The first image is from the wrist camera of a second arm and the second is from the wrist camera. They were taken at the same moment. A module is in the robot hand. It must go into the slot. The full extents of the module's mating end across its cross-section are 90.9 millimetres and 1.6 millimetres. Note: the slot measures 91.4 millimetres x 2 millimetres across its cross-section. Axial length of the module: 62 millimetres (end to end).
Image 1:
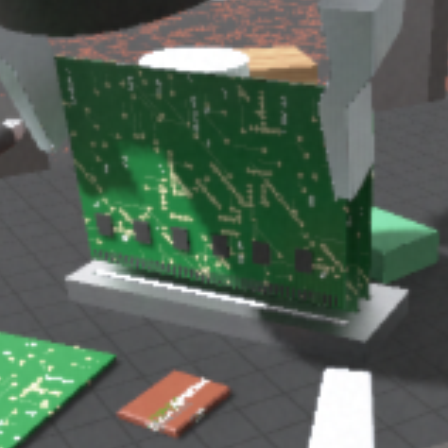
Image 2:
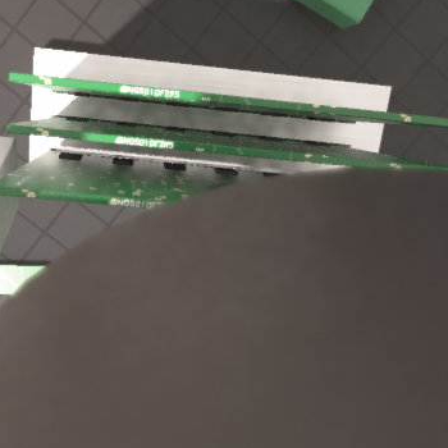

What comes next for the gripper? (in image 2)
It's lined up and straight, so push it straight in.
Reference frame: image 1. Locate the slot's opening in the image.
(214, 296)
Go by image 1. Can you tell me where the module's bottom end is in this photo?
(213, 282)
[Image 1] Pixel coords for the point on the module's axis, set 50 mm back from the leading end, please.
(196, 116)
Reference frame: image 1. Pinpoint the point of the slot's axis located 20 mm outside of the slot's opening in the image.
(208, 236)
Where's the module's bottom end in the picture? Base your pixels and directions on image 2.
(201, 168)
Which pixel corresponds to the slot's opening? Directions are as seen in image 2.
(199, 166)
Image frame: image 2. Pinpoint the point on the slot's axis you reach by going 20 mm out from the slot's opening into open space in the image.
(209, 175)
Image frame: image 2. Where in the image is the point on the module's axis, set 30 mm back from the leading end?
(219, 184)
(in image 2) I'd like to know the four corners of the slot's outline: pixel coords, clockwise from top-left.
(56, 149), (337, 176), (336, 182), (56, 155)
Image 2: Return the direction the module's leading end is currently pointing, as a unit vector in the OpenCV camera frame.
[-0.04, -0.22, 0.97]
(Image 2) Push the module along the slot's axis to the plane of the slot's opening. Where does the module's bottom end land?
(199, 166)
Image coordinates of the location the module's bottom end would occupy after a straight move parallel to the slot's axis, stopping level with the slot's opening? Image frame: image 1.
(214, 296)
